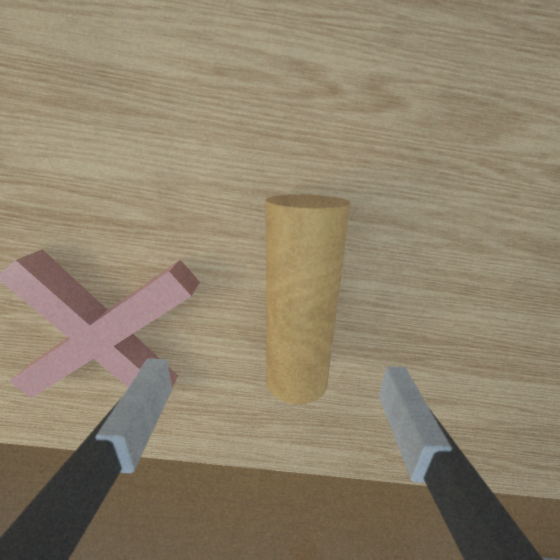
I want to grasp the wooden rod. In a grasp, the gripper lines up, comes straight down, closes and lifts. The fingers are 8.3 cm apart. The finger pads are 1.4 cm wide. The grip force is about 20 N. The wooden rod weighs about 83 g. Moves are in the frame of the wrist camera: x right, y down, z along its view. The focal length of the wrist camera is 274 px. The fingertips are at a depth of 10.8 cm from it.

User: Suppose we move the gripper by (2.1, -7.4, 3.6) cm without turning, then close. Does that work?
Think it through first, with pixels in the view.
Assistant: Open fingertips: (237, 210) and (395, 216)
Their height above the table: 0.8 cm
Way in: clear.
The fingers overlap it by 3.1 cm from their tips.
Width at the pads: 3.9 cm
Once gripped, the pads press on it head-on.
Weight: about 83 g
Center of mass: (301, 303), 4.8 cm horizontally from the middle of where it's gripped
The pads can hold that.
Answer: Yes.

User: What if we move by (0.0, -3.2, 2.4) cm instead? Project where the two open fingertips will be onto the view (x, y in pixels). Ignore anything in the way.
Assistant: (190, 291) and (363, 297)

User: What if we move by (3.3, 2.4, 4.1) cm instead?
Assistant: (260, 393) and (413, 399)
